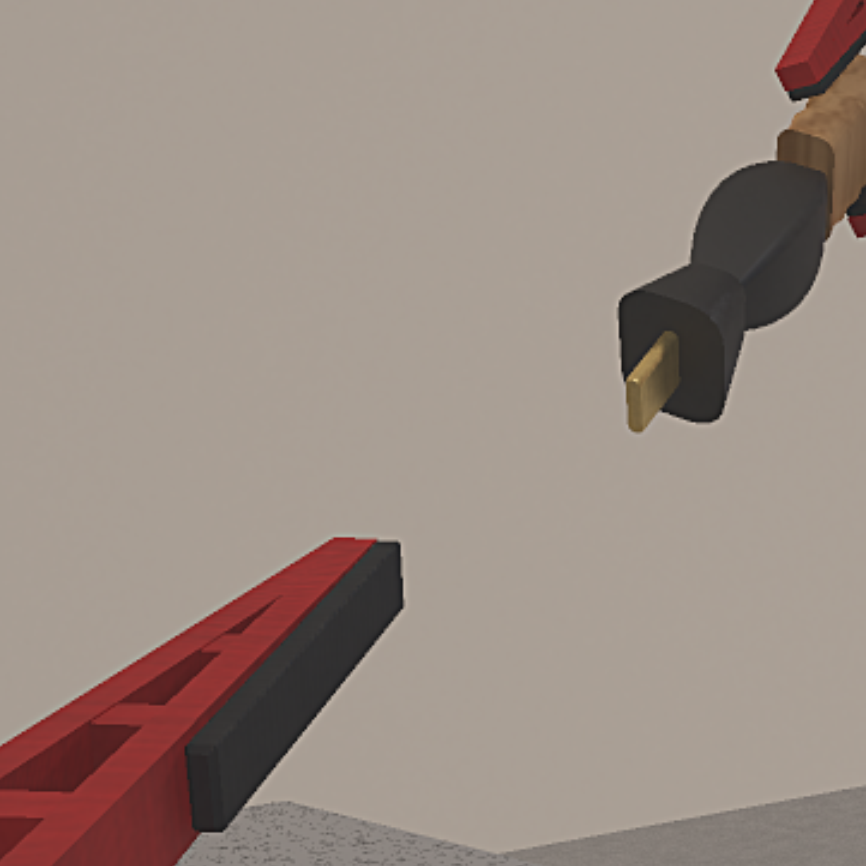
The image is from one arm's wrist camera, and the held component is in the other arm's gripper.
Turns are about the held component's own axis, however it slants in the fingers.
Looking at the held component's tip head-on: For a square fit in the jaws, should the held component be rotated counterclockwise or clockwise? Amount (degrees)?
counterclockwise, 30.4°
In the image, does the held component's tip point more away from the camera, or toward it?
toward
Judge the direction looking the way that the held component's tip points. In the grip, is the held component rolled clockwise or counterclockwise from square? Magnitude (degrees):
counterclockwise, 30.4°
